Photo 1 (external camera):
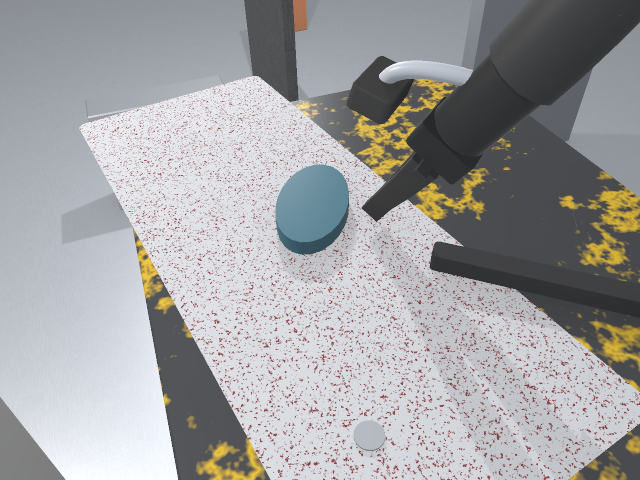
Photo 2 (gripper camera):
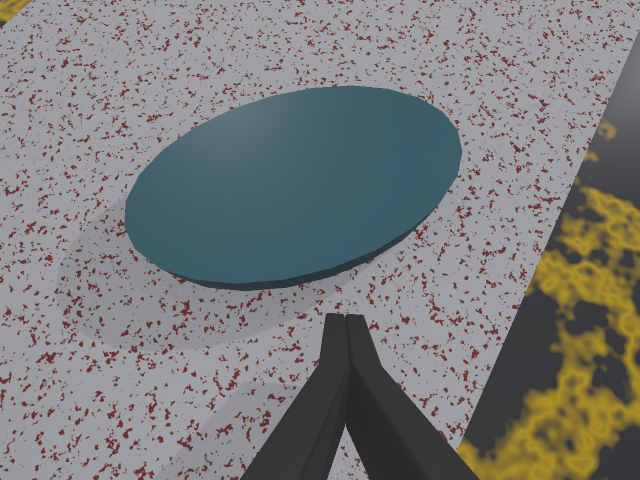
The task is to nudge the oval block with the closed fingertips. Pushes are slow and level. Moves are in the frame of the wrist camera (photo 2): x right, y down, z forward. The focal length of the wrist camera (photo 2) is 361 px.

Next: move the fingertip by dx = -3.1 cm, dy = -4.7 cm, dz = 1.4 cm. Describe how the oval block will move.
It slides, and turns clockwise by about 25° (seen from above).
